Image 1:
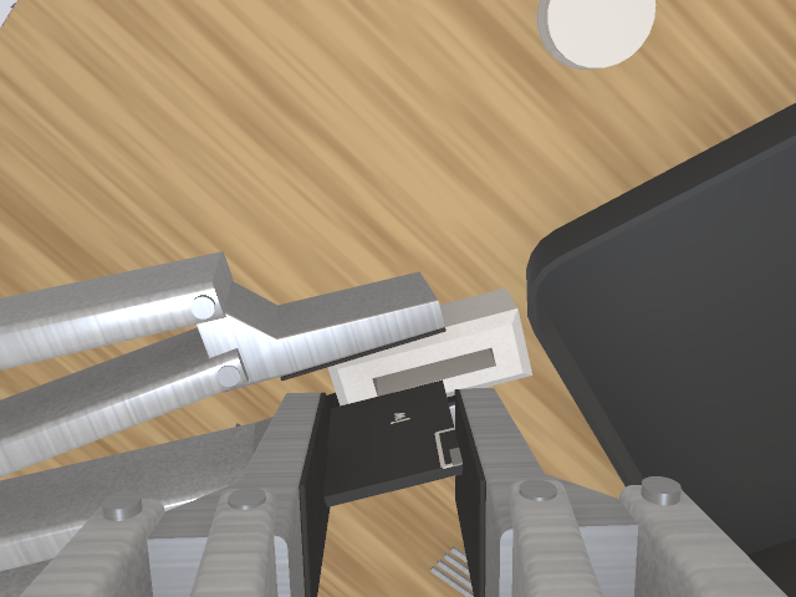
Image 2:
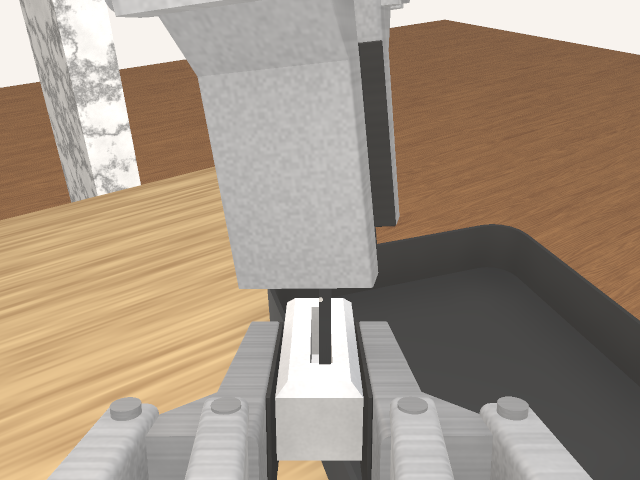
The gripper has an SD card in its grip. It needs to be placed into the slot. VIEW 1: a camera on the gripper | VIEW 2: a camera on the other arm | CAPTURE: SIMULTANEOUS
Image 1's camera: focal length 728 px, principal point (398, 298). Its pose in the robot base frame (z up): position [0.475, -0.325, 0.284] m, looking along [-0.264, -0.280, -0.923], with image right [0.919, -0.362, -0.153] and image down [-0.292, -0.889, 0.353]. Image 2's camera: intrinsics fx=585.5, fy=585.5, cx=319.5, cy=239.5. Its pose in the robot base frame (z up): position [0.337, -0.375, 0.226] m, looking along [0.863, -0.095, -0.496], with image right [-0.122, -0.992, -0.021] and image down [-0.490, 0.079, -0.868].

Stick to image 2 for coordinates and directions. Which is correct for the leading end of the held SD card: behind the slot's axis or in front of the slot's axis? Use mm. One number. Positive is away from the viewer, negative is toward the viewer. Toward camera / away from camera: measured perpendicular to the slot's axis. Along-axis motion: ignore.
-10.6
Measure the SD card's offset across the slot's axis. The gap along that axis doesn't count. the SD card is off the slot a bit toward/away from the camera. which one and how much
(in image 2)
toward, 10.6 mm
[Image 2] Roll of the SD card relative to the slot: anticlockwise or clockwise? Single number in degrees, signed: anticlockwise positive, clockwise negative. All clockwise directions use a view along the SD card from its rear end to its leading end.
0
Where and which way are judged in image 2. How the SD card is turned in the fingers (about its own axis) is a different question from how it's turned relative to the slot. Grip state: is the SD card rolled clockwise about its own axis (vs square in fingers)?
no
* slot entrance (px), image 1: (434, 372)
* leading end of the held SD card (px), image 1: (387, 398)
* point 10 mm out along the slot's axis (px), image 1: (438, 393)
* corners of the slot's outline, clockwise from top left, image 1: (372, 378), (491, 347), (496, 365), (377, 396)
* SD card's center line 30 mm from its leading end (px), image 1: (393, 479)
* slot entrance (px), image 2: (321, 332)
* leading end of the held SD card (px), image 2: (324, 333)
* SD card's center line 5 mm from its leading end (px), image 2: (324, 310)
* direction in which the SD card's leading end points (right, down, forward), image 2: [0.00, 0.95, 0.31]
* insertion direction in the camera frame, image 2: [0.00, 0.95, 0.31]
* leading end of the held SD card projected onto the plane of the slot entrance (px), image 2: (324, 356)
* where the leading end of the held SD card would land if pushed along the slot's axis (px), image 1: (387, 387)
